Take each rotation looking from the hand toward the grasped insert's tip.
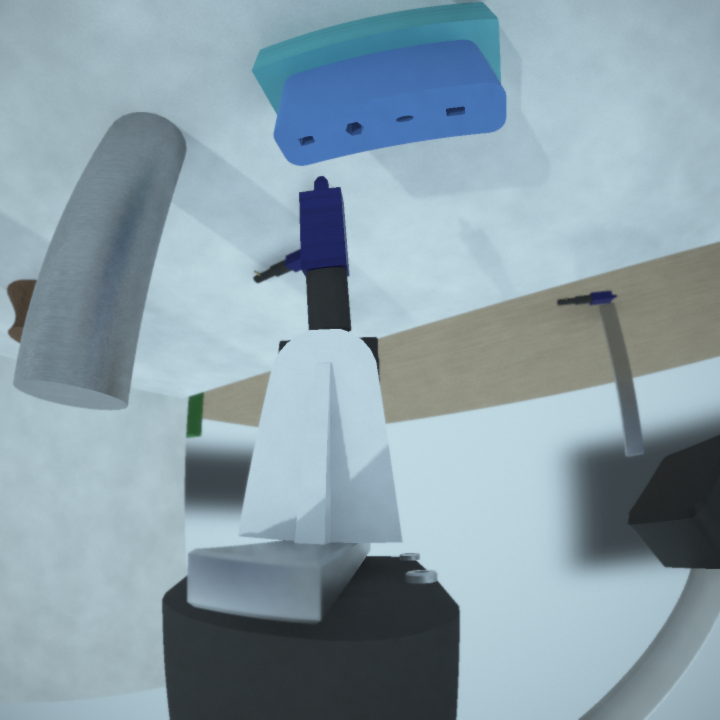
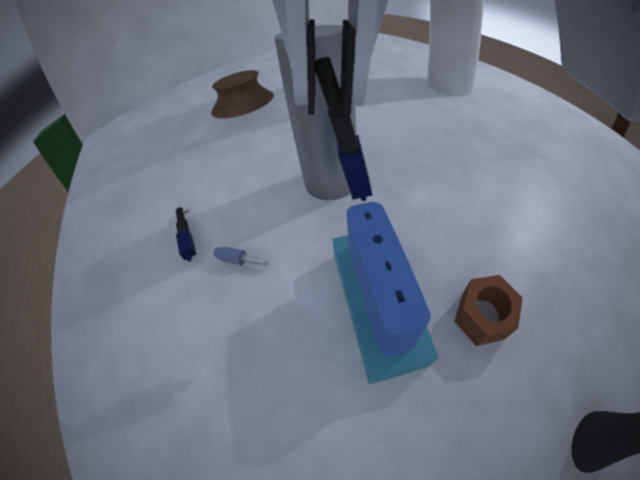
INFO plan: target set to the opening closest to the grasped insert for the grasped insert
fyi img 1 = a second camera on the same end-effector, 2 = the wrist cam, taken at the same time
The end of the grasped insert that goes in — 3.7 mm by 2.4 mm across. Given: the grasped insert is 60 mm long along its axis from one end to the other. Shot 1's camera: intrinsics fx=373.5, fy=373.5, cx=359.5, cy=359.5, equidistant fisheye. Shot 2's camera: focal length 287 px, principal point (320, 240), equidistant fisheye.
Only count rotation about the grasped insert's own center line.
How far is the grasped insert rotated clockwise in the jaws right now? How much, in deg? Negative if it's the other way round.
-1

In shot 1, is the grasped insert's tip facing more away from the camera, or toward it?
away
